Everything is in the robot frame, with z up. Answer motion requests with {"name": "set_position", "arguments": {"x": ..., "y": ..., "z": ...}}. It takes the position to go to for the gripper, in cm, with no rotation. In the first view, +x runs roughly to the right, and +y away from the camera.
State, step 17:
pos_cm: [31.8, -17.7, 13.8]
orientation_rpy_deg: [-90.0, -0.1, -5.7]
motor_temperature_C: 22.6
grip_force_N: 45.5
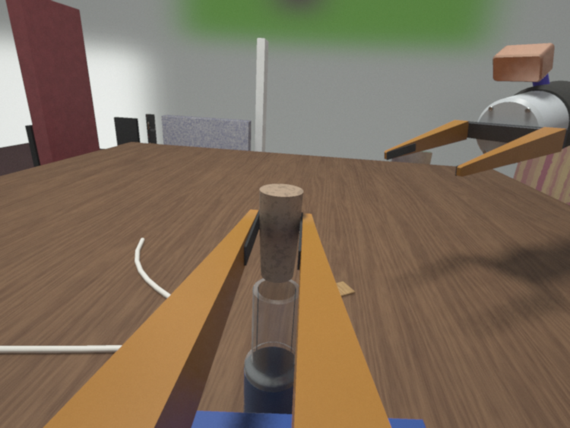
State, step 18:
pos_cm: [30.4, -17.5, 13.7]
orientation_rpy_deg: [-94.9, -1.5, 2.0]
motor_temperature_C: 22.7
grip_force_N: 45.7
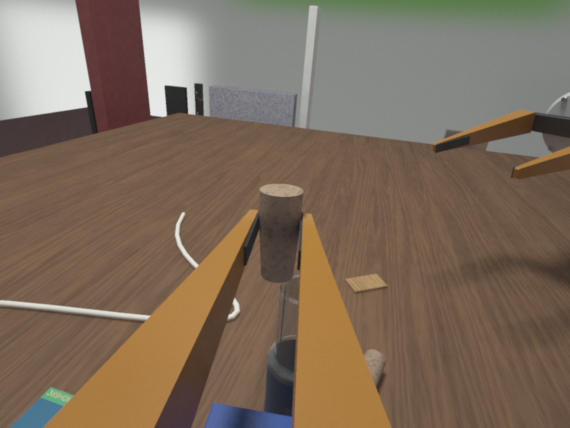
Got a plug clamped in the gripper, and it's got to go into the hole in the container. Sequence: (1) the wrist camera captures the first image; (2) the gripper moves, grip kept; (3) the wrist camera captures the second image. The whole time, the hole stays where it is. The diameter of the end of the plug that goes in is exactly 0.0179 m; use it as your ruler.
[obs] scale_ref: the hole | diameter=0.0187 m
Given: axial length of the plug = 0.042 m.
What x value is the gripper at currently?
30.4 cm
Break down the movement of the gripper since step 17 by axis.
[-1.4, 0.2, -0.1]
